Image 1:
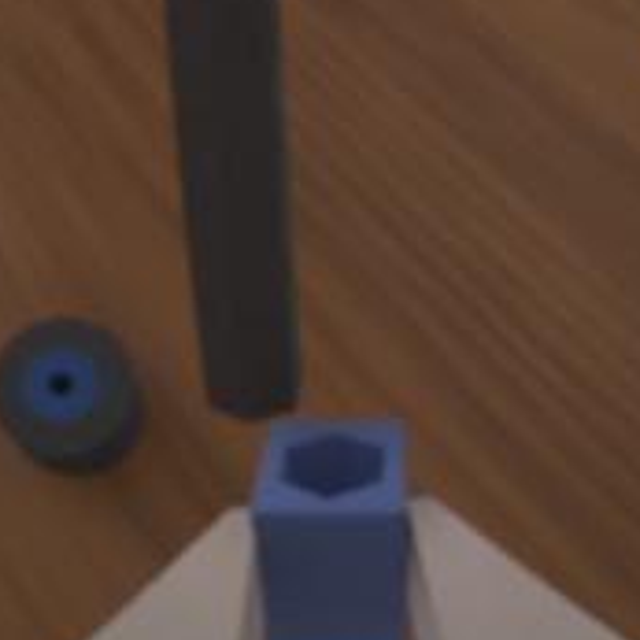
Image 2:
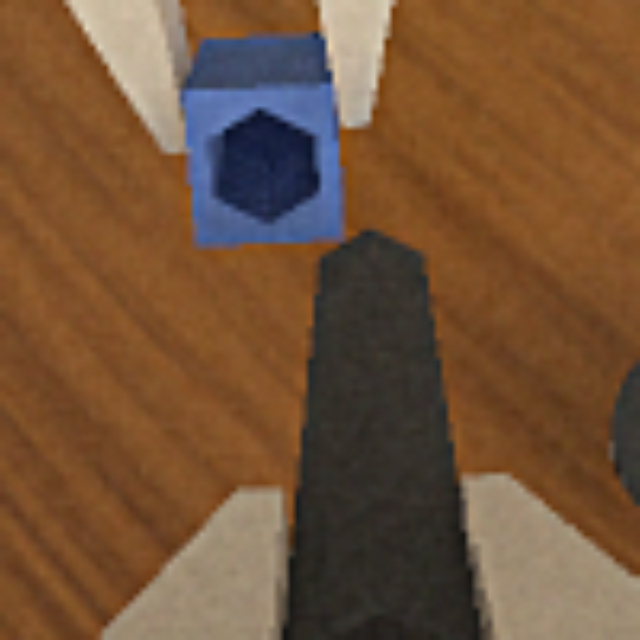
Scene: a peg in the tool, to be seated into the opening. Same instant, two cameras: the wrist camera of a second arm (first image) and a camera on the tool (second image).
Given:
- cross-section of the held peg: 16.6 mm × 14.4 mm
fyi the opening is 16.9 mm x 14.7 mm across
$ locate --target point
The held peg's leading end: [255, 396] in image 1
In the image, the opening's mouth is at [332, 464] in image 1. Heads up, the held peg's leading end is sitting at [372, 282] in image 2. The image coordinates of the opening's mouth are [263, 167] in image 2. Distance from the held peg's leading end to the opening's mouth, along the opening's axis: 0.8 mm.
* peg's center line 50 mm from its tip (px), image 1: [230, 104]
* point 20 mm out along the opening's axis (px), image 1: [323, 344]
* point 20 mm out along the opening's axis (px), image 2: [257, 217]
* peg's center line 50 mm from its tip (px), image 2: [376, 426]
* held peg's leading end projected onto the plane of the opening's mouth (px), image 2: [372, 280]
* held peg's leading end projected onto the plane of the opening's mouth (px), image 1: [256, 400]

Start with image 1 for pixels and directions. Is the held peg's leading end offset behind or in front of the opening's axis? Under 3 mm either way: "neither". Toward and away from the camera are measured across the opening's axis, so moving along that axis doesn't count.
behind

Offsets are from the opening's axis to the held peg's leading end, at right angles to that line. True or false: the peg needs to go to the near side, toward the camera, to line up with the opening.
True

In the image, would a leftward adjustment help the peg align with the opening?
No

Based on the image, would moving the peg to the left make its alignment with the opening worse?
Yes

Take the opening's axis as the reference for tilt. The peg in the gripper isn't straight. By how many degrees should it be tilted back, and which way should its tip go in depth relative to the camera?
4.9°, tip toward the camera

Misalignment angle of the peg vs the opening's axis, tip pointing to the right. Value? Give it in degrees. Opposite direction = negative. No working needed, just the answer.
-0.5

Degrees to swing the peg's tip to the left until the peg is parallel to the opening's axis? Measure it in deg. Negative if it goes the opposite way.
-0.5
